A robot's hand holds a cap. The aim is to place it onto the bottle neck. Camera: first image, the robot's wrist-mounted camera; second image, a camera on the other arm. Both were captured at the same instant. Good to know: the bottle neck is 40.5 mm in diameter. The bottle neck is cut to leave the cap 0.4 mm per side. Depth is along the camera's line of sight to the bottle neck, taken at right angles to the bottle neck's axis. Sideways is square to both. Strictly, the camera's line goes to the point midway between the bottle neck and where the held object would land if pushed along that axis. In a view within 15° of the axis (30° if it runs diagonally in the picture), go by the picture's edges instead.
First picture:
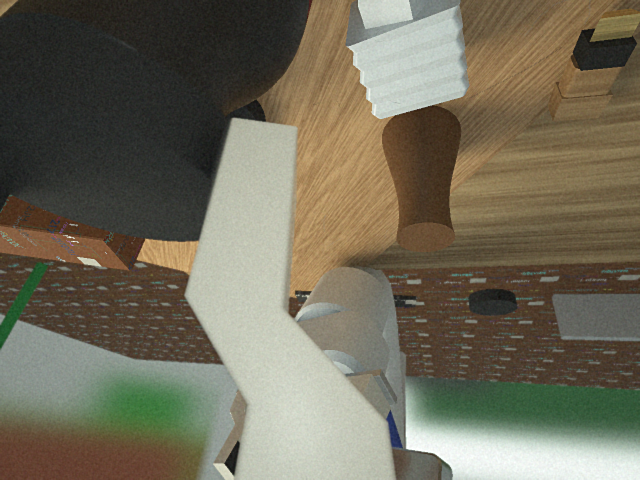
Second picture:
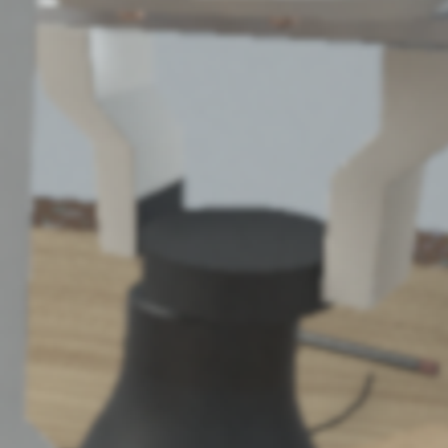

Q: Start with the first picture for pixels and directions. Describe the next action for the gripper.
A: Tilt the cap's tail end 5.5° left and 5.9° towards the camera, pivoting on its leading end. Shift the cap 3.7 mm left and 4.7 mm away from the camera. Then slide it straight on.
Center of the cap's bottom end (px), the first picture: (126, 135)
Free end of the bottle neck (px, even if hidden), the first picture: (106, 124)
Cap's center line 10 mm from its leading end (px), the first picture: (108, 180)
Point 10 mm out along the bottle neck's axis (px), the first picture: (83, 161)
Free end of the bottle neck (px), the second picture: (212, 294)
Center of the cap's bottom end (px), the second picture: (239, 284)
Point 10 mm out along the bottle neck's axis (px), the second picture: (216, 253)
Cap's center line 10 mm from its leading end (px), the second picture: (240, 244)
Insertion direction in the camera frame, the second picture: [-0.03, 0.98, 0.18]
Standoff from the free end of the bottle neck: 3.3 mm
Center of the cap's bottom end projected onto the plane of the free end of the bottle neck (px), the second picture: (238, 298)
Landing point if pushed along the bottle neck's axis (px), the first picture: (133, 123)
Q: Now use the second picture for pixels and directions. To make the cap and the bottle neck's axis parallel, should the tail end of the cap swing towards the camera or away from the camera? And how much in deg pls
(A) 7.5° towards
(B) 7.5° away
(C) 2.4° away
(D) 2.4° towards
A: B
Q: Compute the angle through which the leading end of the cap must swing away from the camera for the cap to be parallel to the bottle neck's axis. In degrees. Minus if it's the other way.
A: -7.5
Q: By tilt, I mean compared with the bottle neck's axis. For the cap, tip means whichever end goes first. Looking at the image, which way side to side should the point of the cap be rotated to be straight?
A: Left
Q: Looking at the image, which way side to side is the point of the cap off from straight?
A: Right
